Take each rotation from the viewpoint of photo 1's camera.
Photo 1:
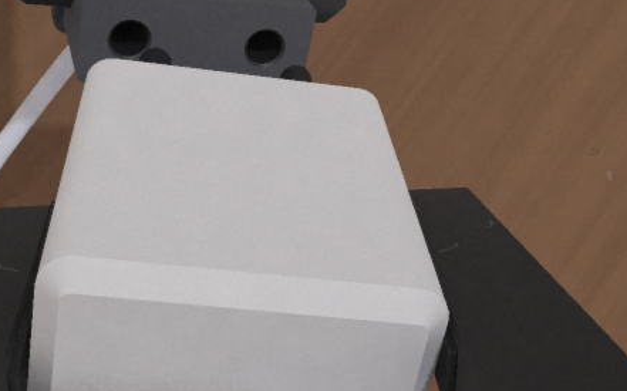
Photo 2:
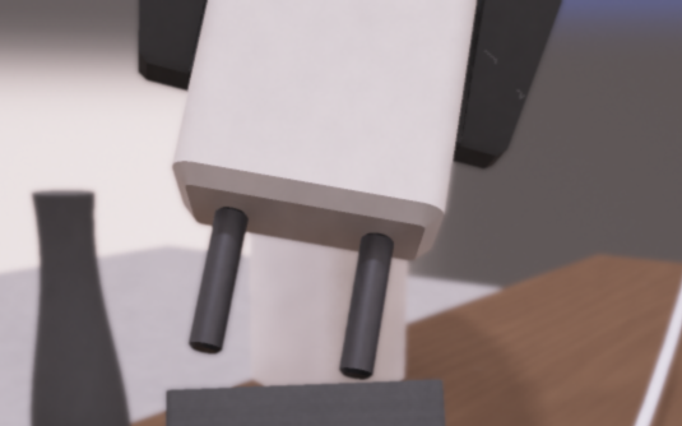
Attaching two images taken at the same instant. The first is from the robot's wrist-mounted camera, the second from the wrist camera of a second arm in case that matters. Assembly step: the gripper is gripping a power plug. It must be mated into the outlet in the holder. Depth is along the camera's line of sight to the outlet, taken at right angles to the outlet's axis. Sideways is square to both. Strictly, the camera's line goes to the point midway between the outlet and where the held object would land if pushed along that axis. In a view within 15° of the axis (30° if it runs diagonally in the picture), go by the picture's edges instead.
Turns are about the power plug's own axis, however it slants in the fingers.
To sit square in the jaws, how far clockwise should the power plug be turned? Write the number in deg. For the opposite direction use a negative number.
-9.8
